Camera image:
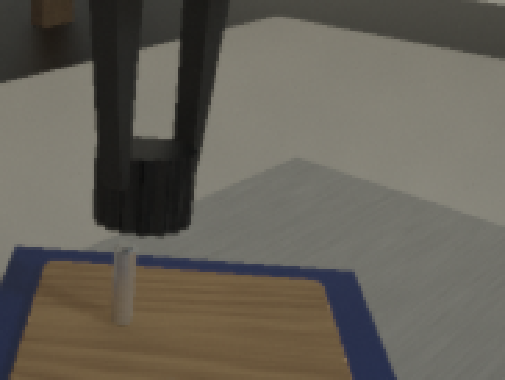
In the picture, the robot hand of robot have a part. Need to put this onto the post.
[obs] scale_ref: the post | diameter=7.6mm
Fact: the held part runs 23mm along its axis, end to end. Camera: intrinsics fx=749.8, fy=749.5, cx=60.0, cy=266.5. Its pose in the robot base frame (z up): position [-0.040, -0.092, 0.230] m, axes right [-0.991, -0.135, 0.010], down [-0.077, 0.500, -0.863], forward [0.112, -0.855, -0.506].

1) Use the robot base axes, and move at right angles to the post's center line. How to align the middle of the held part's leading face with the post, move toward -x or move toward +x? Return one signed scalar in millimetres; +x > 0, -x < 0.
4.6
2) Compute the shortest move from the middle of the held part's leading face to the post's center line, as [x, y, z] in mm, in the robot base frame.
[4.6, -3.3, 0.0]
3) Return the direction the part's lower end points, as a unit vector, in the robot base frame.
[0.00, 0.13, -0.99]
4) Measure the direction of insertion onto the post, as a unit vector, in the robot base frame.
[0.00, 0.00, -1.00]
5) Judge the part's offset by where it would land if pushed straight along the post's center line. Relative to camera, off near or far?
Near
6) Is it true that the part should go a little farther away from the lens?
Yes
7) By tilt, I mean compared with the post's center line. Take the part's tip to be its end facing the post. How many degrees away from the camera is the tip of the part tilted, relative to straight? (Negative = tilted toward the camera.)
-7.7°
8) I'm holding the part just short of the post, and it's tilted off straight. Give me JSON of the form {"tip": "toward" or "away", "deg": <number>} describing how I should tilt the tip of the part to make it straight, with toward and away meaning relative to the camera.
{"tip": "away", "deg": 7.7}
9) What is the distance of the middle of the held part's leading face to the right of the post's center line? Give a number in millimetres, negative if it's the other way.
4.5
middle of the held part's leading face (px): (141, 219)
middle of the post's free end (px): (125, 244)
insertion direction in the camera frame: [-0.01, 0.86, 0.51]
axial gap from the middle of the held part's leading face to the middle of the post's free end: 11.1 mm
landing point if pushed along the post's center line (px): (139, 250)
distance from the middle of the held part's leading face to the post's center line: 5.6 mm
